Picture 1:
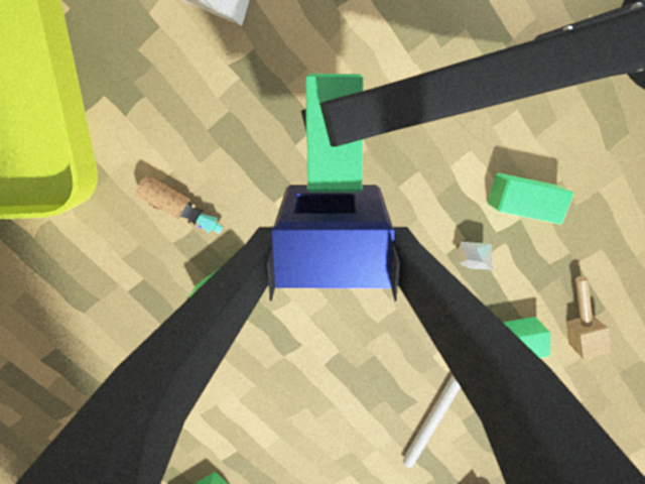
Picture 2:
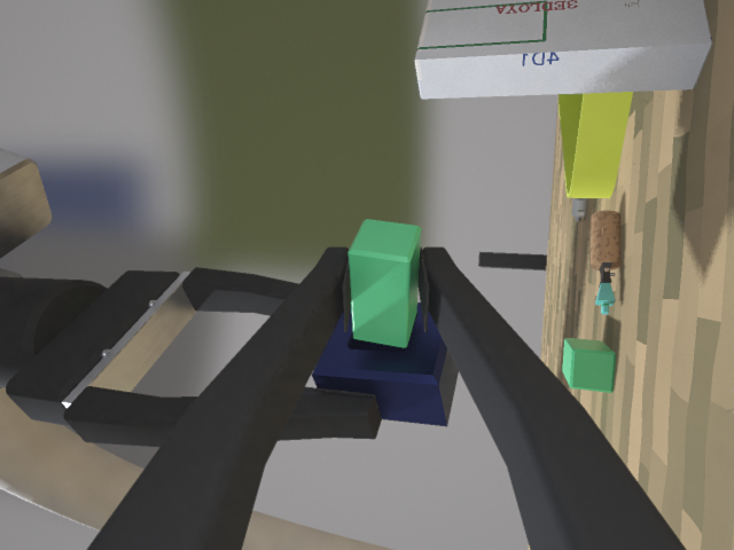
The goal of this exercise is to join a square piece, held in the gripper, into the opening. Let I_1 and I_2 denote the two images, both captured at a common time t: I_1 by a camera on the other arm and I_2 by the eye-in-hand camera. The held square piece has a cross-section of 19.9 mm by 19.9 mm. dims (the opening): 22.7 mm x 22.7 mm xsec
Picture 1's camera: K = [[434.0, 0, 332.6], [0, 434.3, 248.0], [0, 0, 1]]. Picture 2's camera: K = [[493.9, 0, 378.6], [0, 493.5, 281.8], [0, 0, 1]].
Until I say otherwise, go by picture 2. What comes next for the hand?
Swing the square piece's back end 11° to the left and 5° away from the viewer, pivoting on its tip. Move the square piece 1.2 mm to the left and 4.3 mm away from the viewer. Then slide it straight in.

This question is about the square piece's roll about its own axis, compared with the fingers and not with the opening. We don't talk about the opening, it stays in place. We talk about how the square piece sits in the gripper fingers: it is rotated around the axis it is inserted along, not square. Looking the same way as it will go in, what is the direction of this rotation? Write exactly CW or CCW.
CW

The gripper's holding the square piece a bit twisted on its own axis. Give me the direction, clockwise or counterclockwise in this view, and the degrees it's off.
Clockwise, 14°

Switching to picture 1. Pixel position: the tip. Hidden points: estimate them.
[334, 189]

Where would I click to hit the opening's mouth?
[325, 202]

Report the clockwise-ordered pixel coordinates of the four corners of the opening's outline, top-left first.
[297, 193], [353, 193], [356, 213], [293, 213]

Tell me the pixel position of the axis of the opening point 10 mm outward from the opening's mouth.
[325, 177]

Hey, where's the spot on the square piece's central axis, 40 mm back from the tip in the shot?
[333, 78]

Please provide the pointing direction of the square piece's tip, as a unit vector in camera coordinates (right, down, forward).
[0.00, 0.97, 0.23]

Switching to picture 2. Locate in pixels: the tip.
[385, 326]

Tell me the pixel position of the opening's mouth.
[383, 328]

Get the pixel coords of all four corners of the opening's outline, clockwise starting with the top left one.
[364, 307], [418, 309], [404, 351], [346, 347]

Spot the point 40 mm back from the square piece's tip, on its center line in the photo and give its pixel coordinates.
[385, 238]

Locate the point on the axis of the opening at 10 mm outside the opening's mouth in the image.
[377, 308]

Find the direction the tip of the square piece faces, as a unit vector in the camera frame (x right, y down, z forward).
[0.01, 0.77, 0.64]

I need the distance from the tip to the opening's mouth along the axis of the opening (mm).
4.2 mm

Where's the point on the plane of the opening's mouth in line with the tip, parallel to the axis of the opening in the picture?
[388, 334]

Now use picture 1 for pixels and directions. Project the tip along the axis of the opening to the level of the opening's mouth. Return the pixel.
[334, 200]

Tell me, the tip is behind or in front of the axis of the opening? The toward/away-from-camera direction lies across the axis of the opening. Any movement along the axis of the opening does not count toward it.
Behind

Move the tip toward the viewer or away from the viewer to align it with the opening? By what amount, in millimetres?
Toward, 2.9 mm
